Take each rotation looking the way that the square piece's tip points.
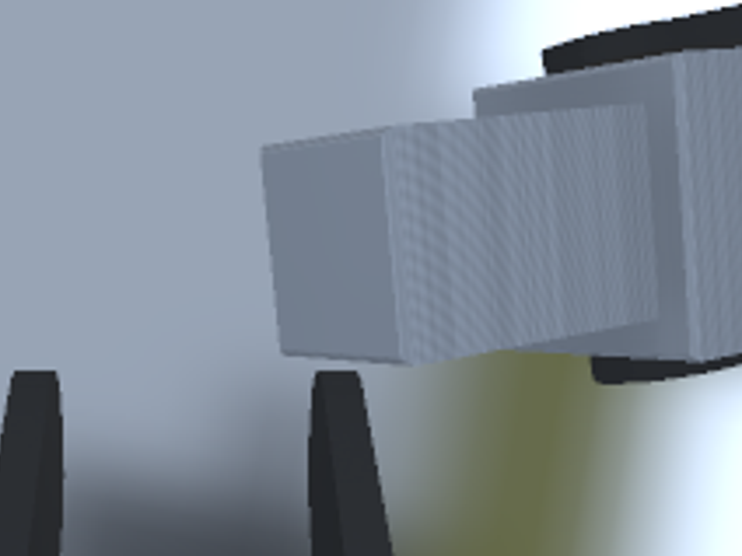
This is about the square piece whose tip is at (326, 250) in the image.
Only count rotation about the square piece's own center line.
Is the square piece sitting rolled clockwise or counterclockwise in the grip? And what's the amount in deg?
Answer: counterclockwise, 5°
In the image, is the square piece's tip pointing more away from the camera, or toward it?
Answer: toward
